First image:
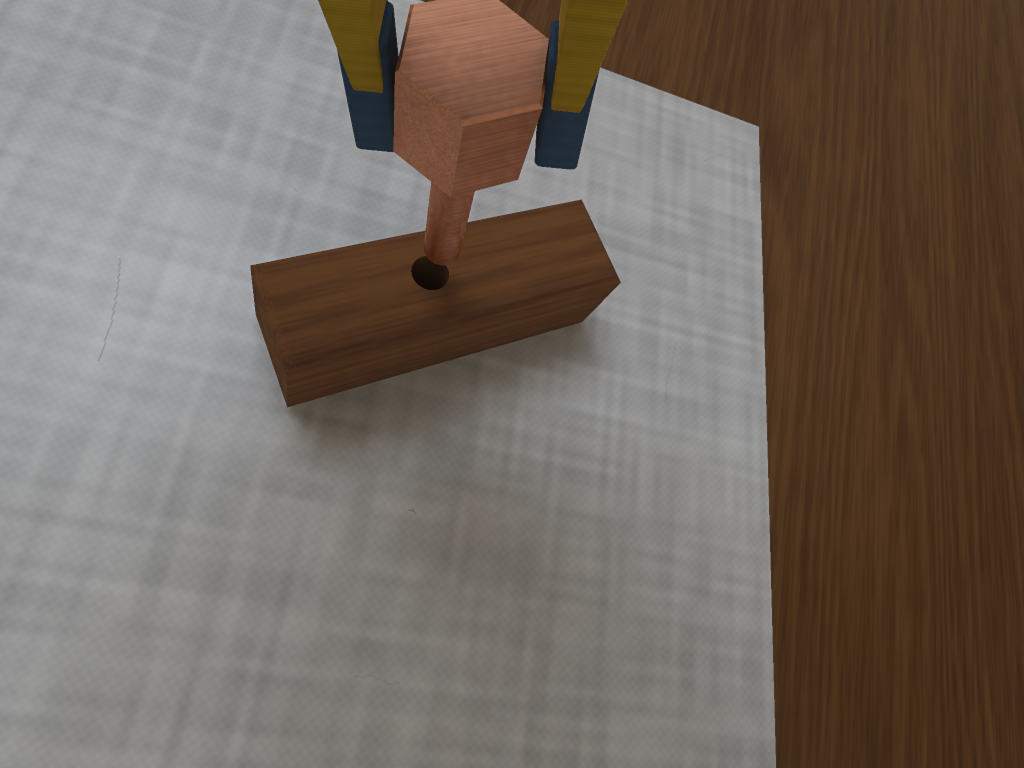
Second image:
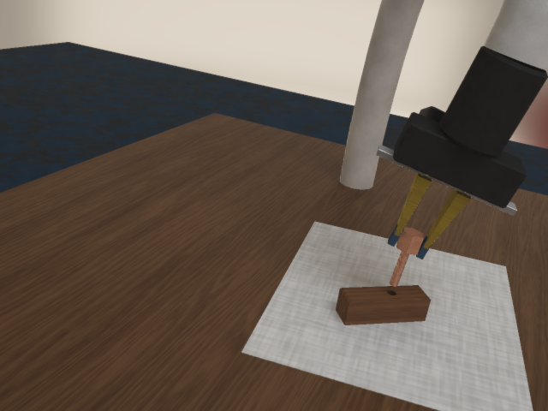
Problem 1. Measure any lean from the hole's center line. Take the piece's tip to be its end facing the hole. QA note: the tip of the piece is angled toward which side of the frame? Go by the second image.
Left
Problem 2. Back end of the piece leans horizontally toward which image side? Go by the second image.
Right
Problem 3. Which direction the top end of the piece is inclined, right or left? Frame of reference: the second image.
It is inclined to the right.
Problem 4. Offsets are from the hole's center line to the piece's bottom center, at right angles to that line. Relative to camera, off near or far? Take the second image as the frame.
Near
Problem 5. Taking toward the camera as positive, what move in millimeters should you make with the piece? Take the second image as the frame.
-0.8 mm
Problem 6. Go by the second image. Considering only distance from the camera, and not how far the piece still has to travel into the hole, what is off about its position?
It is too close to the camera
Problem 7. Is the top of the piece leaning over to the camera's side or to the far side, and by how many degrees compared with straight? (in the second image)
To the far side, 5 degrees.
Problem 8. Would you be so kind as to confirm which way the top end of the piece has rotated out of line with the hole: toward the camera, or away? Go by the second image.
Away
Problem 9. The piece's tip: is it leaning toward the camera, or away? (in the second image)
toward
